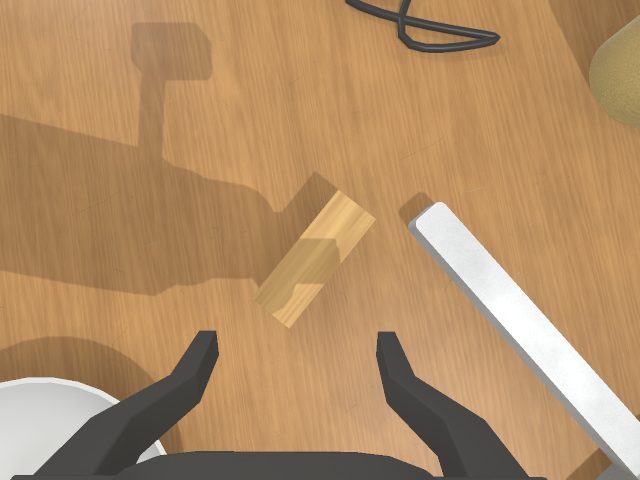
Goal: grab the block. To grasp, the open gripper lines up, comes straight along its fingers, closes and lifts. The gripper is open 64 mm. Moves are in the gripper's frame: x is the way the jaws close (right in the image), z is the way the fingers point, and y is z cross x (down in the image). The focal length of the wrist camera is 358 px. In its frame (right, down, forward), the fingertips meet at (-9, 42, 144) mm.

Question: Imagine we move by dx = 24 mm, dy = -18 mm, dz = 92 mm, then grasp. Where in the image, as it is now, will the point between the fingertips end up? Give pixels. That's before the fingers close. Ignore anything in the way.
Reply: (343, 226)

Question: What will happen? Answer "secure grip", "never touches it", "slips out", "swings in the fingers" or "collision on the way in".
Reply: secure grip

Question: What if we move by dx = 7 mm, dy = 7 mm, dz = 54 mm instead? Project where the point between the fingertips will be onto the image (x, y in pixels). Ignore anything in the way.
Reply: (316, 292)

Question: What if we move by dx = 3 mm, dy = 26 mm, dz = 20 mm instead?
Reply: (306, 362)
